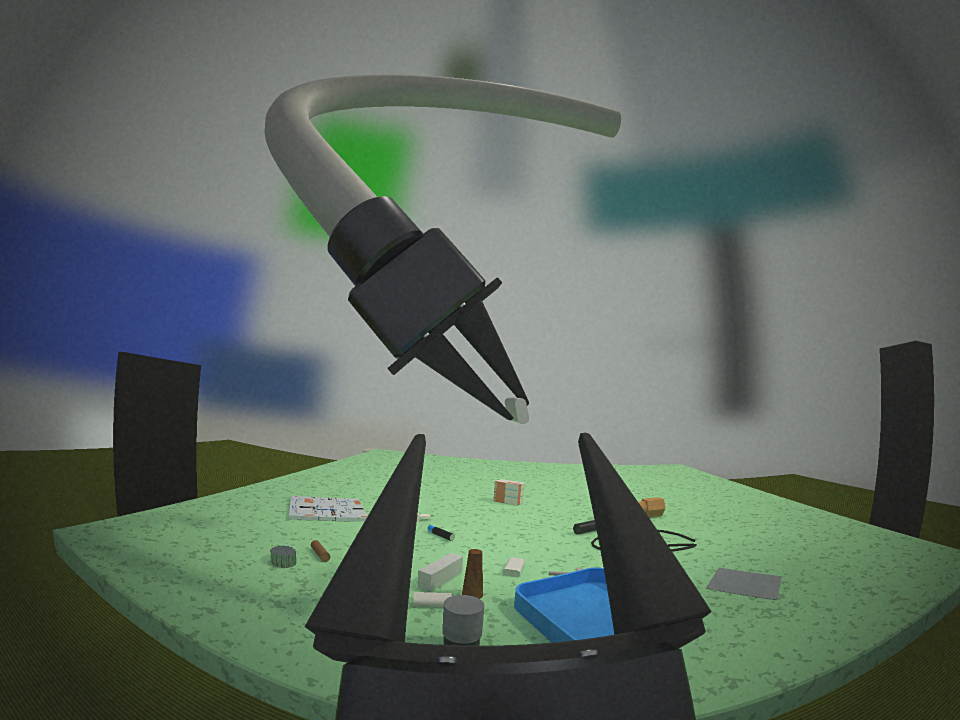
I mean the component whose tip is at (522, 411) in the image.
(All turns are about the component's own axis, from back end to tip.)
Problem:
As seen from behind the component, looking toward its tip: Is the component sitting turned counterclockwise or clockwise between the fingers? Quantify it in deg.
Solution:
29° counterclockwise
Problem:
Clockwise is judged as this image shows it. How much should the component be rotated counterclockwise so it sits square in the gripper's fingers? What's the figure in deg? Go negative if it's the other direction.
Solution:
29
